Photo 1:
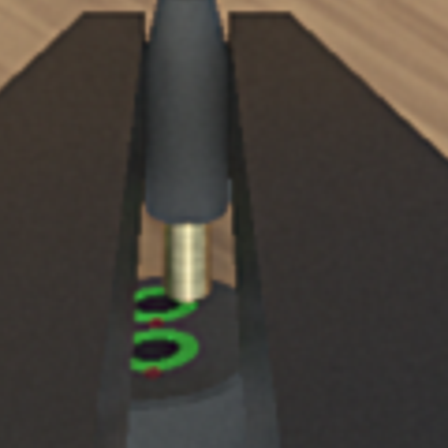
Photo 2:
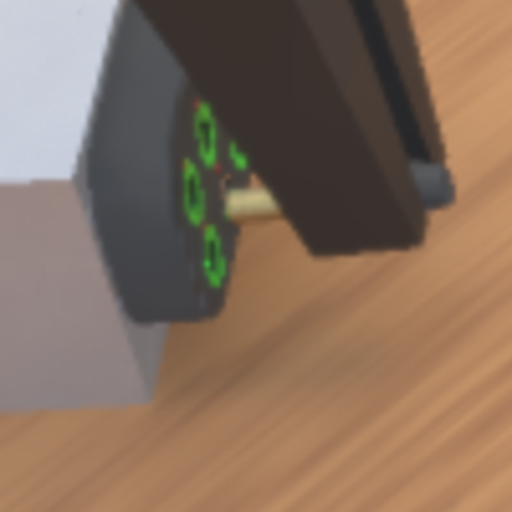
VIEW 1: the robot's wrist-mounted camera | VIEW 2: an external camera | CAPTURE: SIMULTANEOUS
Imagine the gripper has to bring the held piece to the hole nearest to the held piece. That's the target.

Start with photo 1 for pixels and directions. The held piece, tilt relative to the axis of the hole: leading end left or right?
Left
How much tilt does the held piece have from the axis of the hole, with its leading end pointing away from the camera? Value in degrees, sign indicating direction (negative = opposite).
7
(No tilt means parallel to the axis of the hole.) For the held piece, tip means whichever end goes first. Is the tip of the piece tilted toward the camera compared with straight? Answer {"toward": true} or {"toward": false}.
{"toward": false}
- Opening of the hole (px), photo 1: (154, 350)
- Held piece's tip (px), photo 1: (186, 294)
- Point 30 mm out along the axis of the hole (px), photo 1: (134, 98)
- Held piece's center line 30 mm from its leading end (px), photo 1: (186, 48)
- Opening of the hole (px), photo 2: (192, 194)
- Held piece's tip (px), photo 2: (229, 208)
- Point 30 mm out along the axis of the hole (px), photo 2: (379, 184)
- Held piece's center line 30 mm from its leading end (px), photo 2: (408, 189)
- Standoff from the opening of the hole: 6.4 mm
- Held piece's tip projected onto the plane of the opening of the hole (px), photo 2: (189, 210)
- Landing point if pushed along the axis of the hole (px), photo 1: (190, 347)
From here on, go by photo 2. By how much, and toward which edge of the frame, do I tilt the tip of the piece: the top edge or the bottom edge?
3° toward the top edge
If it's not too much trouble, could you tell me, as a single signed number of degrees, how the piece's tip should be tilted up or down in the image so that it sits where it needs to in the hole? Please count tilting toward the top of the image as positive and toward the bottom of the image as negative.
+3°
